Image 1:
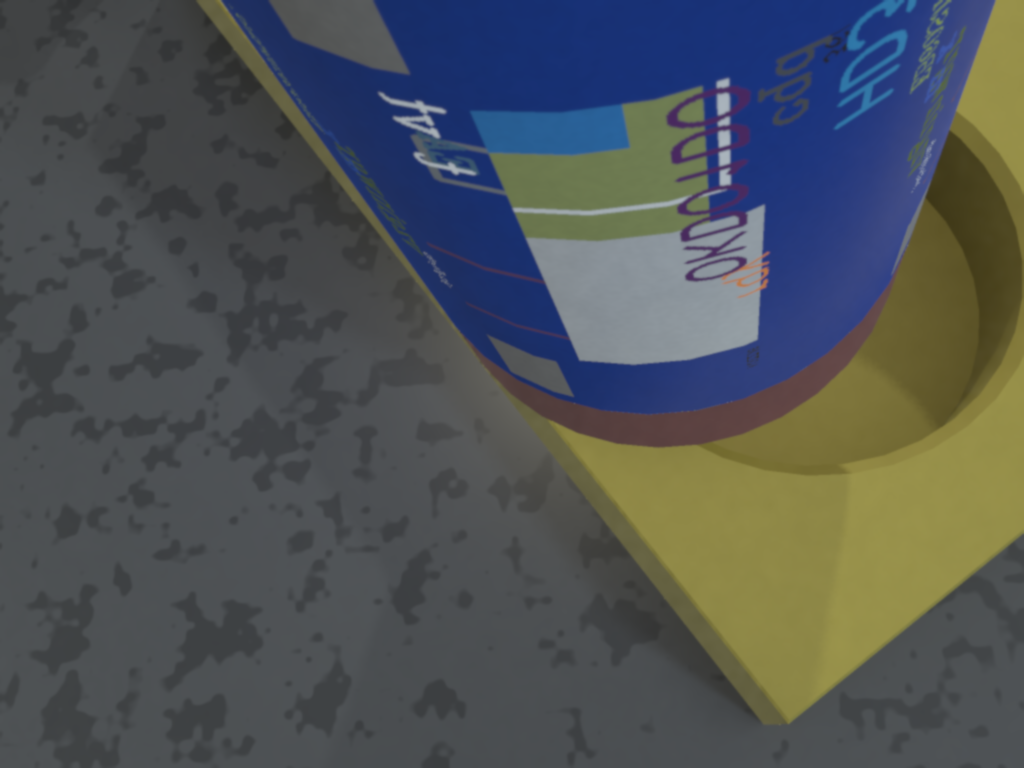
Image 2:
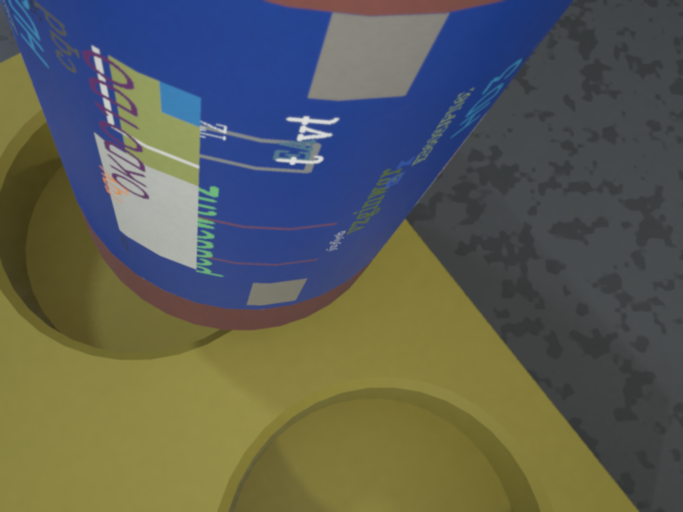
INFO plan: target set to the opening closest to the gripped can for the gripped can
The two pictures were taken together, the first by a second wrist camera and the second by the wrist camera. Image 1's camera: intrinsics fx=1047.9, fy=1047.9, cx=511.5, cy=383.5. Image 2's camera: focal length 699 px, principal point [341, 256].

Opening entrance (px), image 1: [802, 251]
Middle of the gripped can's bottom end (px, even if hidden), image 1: [663, 234]
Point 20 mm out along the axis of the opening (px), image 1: [828, 189]
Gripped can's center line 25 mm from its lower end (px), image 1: [650, 148]
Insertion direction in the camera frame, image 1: [0.08, 0.31, 0.95]
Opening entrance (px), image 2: [145, 205]
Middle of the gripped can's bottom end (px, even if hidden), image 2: [240, 185]
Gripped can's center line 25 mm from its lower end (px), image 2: [249, 129]
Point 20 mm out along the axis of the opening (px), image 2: [127, 167]
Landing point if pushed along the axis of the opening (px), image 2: [243, 203]
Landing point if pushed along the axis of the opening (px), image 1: [659, 263]
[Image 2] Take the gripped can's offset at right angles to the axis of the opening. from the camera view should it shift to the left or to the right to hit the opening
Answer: to the left
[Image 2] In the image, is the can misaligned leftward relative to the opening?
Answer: No
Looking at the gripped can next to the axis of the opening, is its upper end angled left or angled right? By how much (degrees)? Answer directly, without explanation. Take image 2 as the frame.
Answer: 7° right
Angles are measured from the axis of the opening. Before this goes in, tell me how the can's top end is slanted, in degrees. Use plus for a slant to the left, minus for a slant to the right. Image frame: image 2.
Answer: -7°
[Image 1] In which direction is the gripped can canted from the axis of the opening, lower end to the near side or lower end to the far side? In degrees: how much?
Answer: 3° to the far side
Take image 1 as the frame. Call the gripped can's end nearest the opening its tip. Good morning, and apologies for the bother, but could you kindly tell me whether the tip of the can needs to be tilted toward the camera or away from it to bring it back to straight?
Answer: Toward
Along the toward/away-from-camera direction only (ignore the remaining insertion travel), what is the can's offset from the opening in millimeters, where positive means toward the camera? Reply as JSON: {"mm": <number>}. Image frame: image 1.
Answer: {"mm": 7.8}
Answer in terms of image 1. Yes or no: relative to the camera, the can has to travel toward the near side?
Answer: No
